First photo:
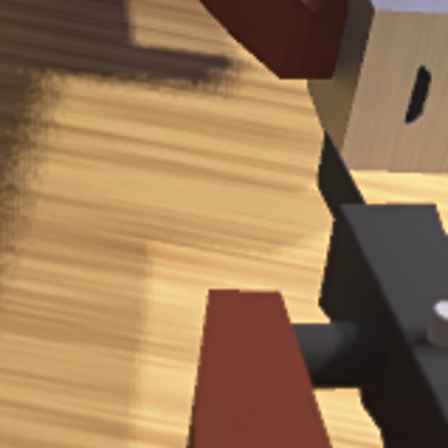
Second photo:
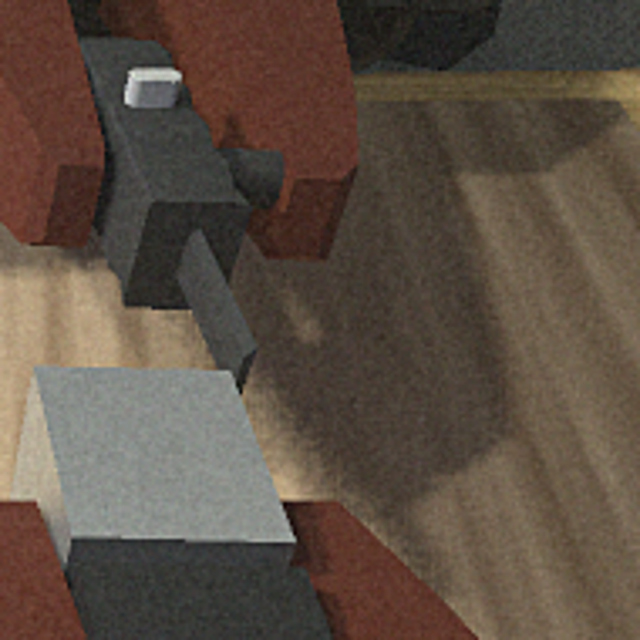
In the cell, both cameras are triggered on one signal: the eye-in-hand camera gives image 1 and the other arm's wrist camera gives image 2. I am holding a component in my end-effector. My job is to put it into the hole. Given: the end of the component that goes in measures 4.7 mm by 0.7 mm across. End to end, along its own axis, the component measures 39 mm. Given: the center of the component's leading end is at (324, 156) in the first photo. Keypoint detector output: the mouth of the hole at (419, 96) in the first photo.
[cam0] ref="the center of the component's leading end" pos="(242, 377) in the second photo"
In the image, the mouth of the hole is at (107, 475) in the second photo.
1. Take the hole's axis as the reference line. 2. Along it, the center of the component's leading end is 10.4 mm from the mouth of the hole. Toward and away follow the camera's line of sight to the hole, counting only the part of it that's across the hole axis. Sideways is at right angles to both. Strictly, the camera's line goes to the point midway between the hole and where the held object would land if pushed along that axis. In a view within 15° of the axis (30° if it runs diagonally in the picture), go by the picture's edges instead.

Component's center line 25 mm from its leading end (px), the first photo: (425, 353)
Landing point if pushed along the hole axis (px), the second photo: (281, 478)
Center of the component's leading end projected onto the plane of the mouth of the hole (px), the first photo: (301, 89)
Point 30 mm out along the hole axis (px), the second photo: (40, 220)

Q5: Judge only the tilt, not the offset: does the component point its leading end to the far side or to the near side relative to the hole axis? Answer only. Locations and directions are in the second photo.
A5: Far side

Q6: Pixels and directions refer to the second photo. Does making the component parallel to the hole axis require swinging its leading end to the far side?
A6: No

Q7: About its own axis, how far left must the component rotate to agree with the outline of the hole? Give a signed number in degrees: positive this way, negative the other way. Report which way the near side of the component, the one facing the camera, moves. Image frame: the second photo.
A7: 2

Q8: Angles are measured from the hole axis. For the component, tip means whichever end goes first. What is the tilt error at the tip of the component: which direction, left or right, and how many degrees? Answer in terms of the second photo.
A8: Right, 2°

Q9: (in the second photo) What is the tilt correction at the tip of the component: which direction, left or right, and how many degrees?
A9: Left, 2°
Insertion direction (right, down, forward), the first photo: [-0.01, -0.63, 0.77]

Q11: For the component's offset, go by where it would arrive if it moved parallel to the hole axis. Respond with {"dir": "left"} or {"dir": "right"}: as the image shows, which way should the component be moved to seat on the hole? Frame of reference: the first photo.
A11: {"dir": "right"}
